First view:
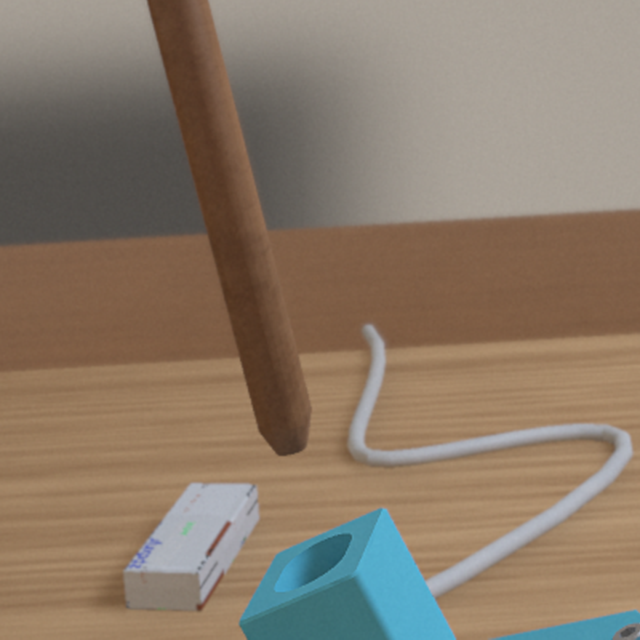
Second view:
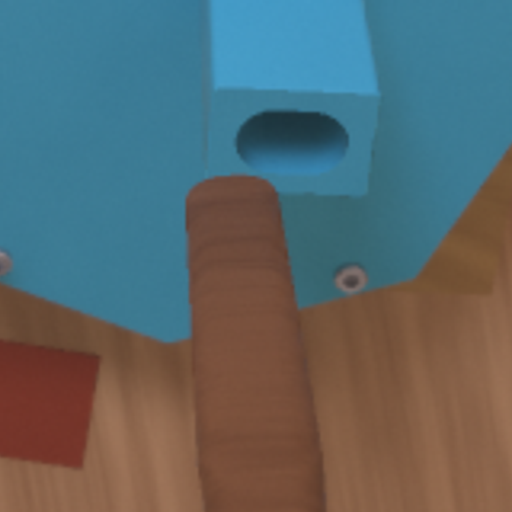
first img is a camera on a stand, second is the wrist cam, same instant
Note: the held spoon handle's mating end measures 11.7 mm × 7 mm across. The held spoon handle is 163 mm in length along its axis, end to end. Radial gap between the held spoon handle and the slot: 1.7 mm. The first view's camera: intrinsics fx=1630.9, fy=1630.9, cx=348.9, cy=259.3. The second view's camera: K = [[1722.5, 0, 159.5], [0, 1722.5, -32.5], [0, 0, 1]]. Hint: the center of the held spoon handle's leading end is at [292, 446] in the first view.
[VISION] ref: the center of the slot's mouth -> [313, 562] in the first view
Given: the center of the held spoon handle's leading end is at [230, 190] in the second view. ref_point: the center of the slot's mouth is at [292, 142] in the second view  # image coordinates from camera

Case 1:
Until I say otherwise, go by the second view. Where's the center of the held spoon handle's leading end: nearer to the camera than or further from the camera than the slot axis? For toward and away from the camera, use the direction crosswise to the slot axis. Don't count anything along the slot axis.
nearer
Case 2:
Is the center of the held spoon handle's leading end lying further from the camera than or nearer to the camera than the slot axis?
nearer
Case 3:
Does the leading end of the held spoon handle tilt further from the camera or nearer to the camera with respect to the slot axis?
further
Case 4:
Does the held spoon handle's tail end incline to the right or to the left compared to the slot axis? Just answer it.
right
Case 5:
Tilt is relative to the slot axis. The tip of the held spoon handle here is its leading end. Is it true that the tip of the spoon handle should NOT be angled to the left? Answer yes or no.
yes
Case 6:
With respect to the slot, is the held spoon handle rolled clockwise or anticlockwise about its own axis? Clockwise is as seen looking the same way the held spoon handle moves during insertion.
anticlockwise
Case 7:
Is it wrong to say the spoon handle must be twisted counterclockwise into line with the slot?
Yes
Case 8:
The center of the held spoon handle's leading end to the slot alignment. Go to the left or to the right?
right
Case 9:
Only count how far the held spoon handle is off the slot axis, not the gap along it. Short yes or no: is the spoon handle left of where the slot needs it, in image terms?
Yes
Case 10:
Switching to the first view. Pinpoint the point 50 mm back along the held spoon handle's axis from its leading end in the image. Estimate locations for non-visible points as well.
[199, 85]
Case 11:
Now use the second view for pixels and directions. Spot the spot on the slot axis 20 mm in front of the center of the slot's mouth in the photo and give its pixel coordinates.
[301, 239]
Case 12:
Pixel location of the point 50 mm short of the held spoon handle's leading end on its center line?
[252, 394]
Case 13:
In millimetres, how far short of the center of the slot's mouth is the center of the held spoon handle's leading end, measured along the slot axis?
13.2 mm
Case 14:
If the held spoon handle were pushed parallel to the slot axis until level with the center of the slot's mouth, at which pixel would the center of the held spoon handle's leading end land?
[227, 129]
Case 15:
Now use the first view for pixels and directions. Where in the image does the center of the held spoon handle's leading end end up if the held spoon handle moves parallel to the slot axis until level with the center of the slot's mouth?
[338, 530]
